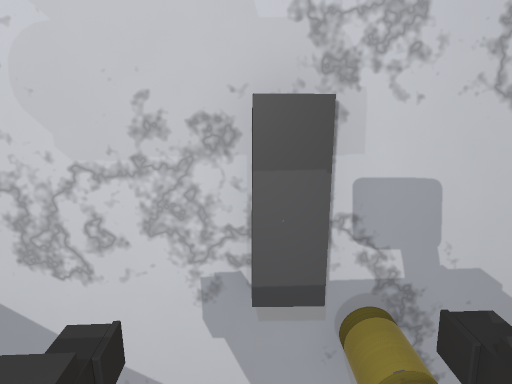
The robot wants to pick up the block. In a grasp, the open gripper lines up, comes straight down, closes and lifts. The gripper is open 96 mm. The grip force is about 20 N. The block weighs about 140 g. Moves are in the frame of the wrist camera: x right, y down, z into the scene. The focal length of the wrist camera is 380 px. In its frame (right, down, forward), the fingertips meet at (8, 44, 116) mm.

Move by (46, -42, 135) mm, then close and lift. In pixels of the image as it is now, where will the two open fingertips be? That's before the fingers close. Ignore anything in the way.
(265, 197) and (409, 193)

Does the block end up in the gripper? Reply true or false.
false

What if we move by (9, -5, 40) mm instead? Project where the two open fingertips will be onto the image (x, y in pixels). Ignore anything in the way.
(179, 292) and (413, 284)
